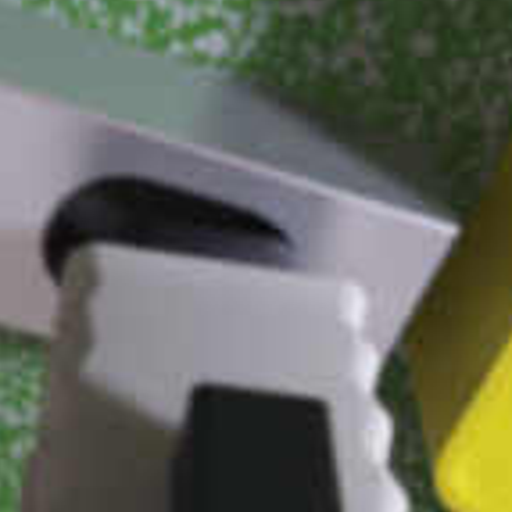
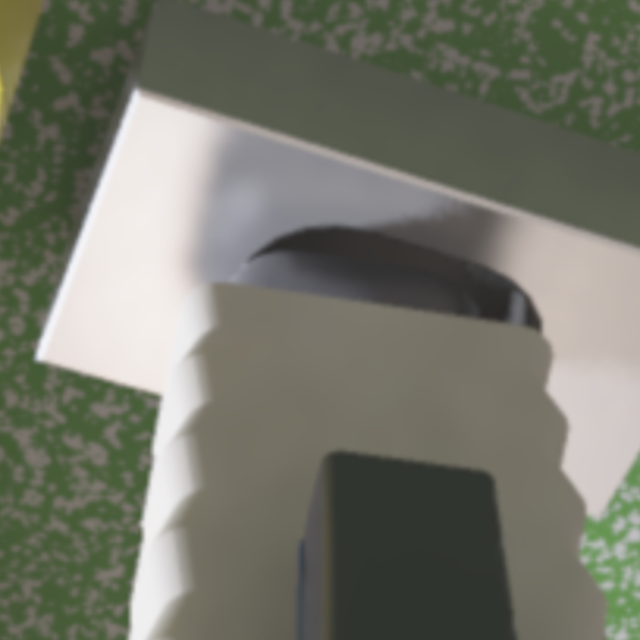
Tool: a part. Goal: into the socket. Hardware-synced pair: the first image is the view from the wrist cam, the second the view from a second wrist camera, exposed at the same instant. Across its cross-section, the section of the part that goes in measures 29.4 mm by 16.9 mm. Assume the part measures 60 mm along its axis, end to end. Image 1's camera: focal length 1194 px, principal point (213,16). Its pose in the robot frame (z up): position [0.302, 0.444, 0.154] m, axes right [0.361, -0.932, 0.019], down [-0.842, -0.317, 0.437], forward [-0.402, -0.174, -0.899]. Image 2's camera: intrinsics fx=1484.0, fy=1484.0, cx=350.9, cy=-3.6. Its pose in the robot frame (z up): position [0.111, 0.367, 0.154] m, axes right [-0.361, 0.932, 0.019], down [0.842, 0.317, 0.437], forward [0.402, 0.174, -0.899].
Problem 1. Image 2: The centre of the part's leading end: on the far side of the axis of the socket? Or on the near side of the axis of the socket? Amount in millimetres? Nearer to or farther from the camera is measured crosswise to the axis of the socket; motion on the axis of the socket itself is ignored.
2 mm to the near side

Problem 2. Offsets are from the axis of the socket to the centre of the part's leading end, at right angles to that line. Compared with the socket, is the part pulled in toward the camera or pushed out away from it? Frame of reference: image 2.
Pulled in

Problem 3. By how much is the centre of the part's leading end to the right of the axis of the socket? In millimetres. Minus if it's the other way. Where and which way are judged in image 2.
-4

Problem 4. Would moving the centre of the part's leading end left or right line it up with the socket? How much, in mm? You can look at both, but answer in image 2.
4 mm right

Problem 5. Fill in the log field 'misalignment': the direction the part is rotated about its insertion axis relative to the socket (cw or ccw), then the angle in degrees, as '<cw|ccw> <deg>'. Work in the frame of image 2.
ccw 10

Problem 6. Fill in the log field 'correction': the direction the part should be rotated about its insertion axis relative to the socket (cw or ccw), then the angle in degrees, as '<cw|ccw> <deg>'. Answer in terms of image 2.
cw 10
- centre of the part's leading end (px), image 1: (201,275)
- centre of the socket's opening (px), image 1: (170,260)
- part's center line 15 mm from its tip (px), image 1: (202,351)
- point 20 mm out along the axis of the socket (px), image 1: (167,362)
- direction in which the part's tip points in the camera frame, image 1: [-0.02, -0.44, 0.90]
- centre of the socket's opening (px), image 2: (386,327)
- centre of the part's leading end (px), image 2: (348,319)
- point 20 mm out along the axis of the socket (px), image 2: (395,457)
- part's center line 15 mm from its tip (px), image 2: (351,414)
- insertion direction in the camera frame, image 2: [-0.02, -0.44, 0.90]
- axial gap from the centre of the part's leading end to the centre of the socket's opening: 1 mm
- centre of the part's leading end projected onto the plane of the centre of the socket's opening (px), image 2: (348,314)
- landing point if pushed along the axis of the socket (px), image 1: (201,270)
